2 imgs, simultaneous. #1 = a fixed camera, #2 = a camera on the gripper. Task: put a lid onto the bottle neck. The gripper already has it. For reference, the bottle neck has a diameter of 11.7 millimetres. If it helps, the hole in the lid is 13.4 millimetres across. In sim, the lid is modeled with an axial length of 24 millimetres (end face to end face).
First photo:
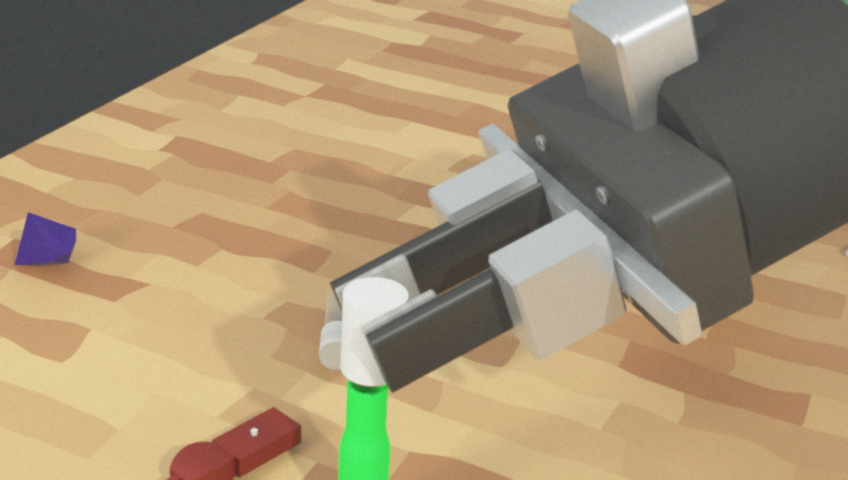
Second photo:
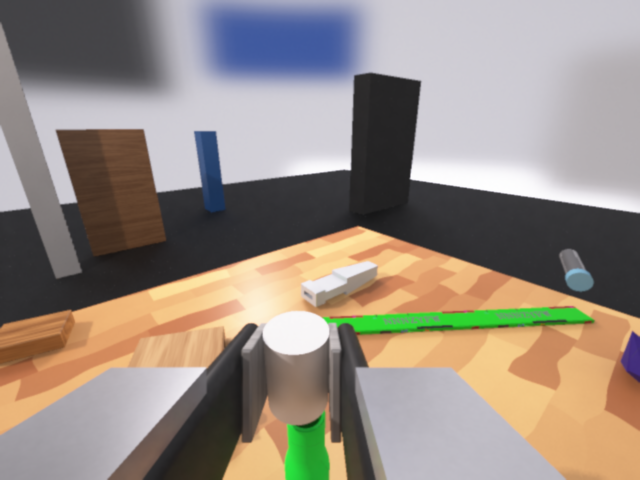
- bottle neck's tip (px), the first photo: (367, 383)
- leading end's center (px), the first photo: (372, 368)
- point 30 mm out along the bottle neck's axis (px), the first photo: (371, 292)
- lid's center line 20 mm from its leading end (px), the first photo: (375, 306)
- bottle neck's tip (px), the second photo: (306, 413)
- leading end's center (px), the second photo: (298, 397)
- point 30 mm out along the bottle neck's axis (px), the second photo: (304, 331)
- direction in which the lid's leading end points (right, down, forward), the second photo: [0.00, 0.93, 0.36]
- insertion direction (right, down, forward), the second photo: [0.00, 0.93, 0.36]
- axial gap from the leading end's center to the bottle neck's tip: 6.5 mm
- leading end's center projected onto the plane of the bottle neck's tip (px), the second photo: (299, 413)
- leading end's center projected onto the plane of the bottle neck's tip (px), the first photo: (371, 387)
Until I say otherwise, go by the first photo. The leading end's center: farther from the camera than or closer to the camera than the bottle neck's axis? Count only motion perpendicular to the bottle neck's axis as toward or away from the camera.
closer
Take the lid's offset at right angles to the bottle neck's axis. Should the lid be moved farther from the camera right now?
Yes
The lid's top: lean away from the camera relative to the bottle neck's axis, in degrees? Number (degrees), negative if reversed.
0
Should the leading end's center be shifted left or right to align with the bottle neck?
left
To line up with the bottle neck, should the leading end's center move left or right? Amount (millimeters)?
left, 1.0 mm
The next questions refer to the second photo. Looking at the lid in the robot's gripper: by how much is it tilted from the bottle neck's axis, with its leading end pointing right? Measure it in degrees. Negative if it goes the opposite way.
0
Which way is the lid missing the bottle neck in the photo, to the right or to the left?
It's missing it to the left.
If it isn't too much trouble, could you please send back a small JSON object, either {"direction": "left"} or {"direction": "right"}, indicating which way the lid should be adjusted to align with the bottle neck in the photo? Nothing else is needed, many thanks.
{"direction": "right"}
